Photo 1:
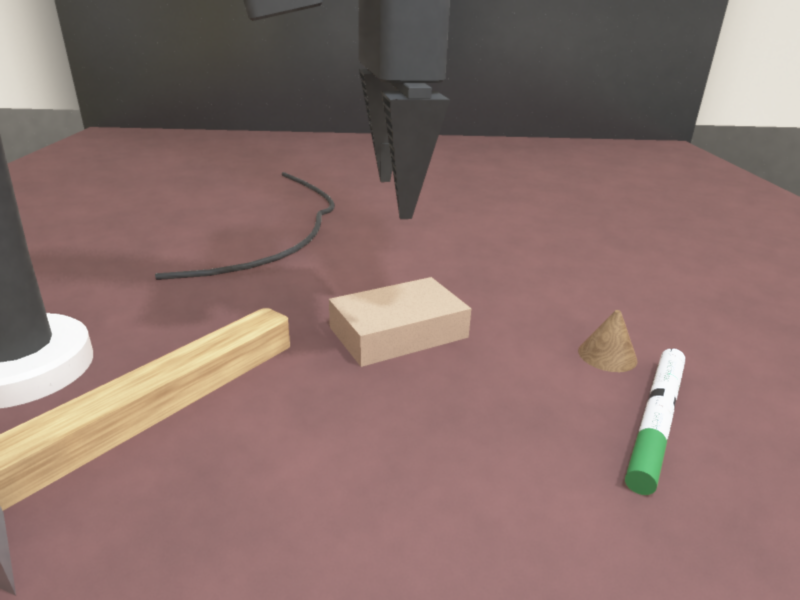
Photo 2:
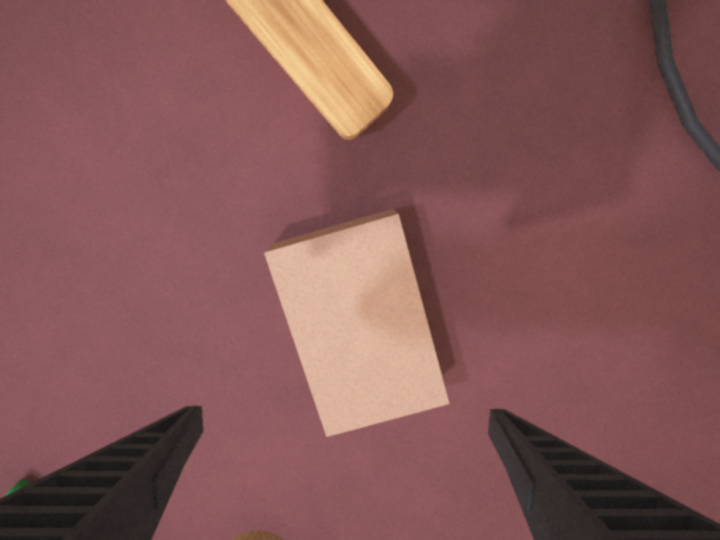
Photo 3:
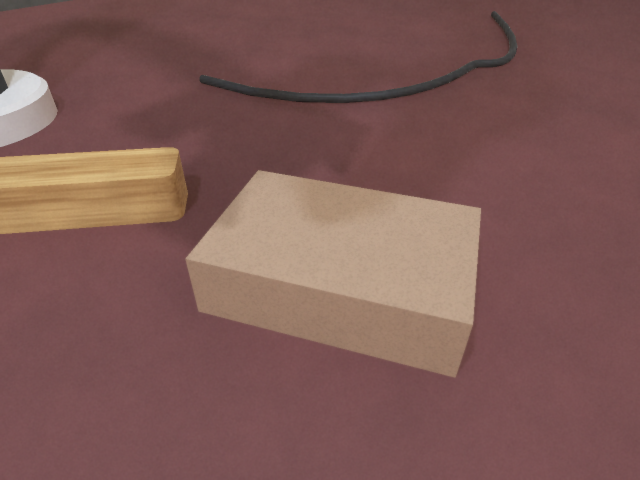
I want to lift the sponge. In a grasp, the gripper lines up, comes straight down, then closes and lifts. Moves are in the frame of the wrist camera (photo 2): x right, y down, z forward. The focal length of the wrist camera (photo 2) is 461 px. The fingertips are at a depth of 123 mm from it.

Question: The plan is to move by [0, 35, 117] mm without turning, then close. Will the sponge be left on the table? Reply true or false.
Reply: true
